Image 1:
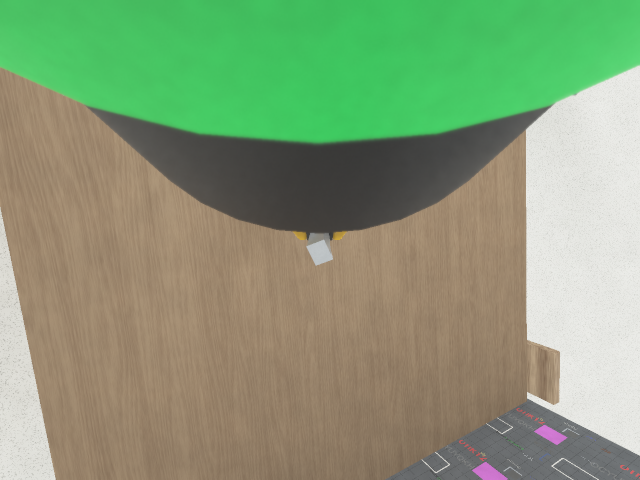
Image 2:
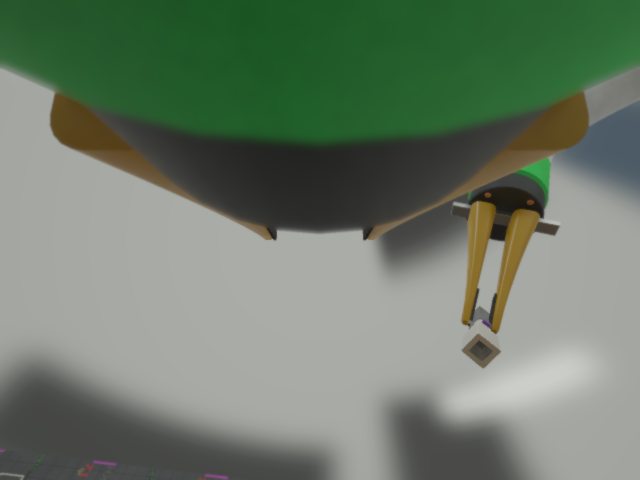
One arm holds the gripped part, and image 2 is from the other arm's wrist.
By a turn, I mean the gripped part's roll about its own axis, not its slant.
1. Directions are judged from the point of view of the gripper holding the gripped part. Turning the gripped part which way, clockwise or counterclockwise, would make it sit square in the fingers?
clockwise
